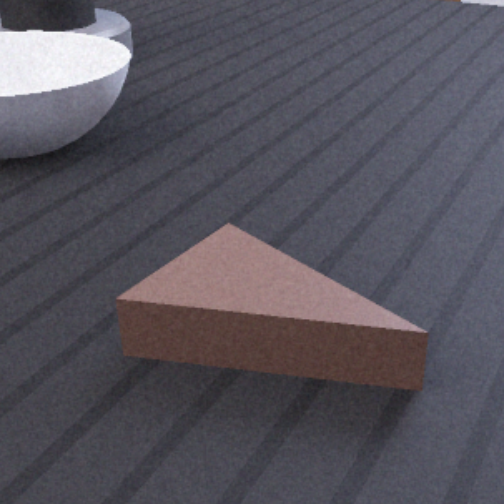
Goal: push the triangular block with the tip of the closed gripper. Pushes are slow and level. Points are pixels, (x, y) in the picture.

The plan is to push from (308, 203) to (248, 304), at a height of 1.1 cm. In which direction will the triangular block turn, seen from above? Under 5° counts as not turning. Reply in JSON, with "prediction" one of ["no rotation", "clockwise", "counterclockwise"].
{"prediction": "counterclockwise"}
